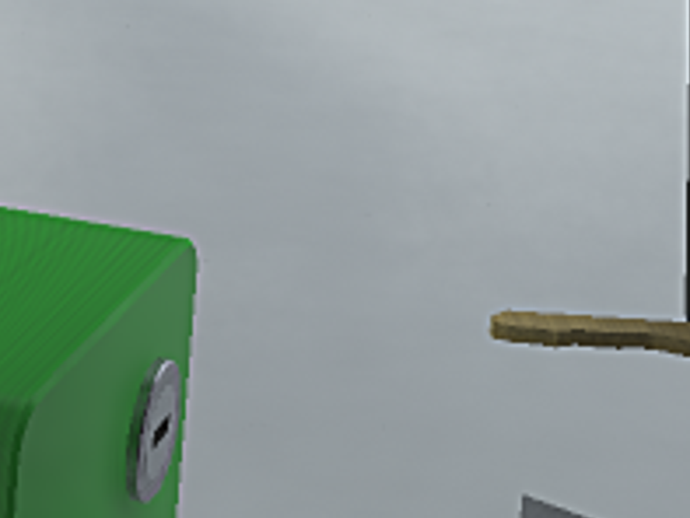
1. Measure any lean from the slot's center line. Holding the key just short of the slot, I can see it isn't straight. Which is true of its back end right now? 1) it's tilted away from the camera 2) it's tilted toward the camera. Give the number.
1
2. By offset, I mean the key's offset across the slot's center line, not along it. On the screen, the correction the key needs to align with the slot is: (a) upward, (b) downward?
(b) downward
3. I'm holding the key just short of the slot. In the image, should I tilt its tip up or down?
Up
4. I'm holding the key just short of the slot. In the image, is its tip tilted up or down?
Down
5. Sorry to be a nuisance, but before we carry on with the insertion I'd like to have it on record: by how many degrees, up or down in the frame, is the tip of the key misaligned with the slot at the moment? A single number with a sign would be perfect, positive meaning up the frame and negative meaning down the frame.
-6.4°
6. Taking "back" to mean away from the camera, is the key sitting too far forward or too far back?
too far back
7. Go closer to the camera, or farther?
Closer.
